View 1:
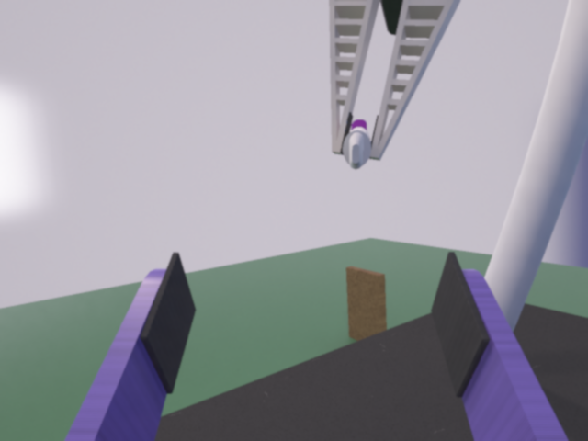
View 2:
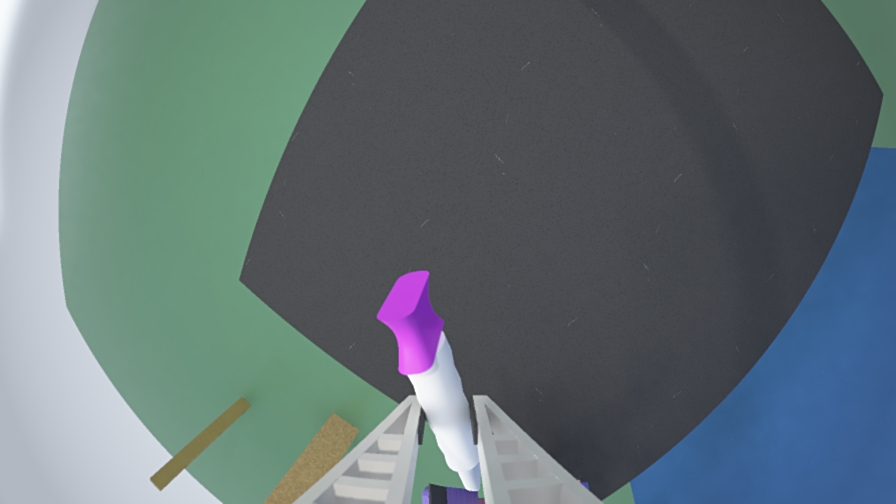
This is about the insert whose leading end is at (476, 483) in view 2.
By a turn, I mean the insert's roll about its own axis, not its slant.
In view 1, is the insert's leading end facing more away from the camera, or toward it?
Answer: toward
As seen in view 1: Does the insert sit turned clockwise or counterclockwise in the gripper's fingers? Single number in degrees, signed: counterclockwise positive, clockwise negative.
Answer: 7
